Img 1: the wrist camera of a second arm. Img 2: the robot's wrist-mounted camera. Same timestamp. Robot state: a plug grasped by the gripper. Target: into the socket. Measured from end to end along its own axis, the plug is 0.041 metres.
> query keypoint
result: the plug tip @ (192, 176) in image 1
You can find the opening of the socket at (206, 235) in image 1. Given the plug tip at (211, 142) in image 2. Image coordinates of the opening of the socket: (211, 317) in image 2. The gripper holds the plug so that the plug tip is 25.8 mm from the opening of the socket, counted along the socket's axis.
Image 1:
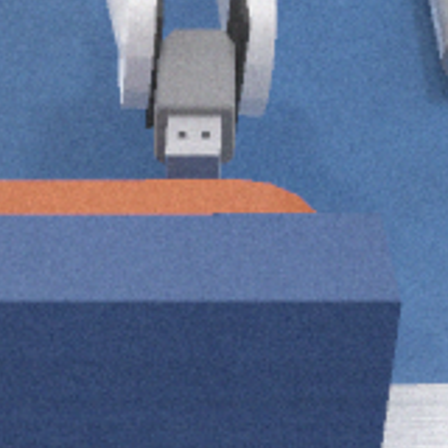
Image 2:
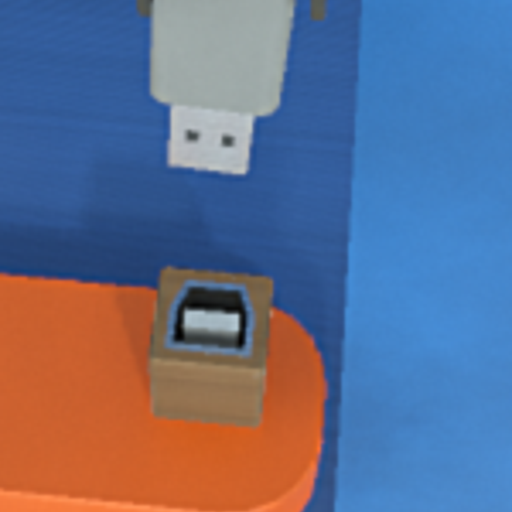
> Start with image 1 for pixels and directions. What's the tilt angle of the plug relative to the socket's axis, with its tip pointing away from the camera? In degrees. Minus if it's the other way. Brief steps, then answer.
Tip at (192, 176)
30 mm back along its center line: (196, 81)
If it were straight, that would be at (186, 80)
The difference has a component of 1.5 px away from the camera
At about 5.5 px/mm, that's 1.5 / 5.5 = 0.3 mm
Its rear end leans asin(0.3 / 30) = 1° that way, so its tip points towards the camera
Answer: -1

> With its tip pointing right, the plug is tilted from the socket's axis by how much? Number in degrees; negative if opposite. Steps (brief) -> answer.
Tip at (192, 176)
30 mm back along its center line: (196, 81)
If it were straight, that would be at (186, 80)
The difference has a component of 9.5 px right
At about 6.15 px/mm, that's 9.5 / 6.15 = 1.5 mm
Its rear end leans asin(1.5 / 30) = 3° that way, so its tip points left
Answer: -3

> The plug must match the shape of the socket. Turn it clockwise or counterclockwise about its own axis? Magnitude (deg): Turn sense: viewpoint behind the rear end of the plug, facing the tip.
1° counterclockwise

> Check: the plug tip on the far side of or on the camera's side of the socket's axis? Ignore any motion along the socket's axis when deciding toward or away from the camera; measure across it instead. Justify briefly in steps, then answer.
Image 1: tip at (192, 176), socket at (206, 235)
Image 2: tip at (211, 142), socket at (211, 317)
Let g be the gap along the axis, d the offset away from image 1's camera, and s the offset to the right in image 1
s ≈ -1.3 mm
In image 1 it looks 8.9 mm out along the axis: 0.55 g - 0.83 d - 0.01 s = 8.9
In image 2 it looks 18.0 mm out along the axis: 0.48 g + 0.86 d - 0.16 s = 18.0
Solving: g = 25.7 mm, d = 6.3 mm
Answer: far side

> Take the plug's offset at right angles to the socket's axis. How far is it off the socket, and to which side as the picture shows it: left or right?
1.3 mm to the left

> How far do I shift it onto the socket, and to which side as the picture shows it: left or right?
1.3 mm to the right
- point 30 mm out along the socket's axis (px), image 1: (198, 123)
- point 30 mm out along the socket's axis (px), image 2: (212, 170)
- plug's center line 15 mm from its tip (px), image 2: (220, 50)
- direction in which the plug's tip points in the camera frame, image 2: [-0.05, 0.59, 0.81]
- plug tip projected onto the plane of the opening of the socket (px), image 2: (210, 269)
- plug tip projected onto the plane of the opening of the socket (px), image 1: (198, 276)

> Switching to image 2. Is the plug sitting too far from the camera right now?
Yes

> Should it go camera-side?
Yes.

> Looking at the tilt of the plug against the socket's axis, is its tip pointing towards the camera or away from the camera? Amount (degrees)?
0°
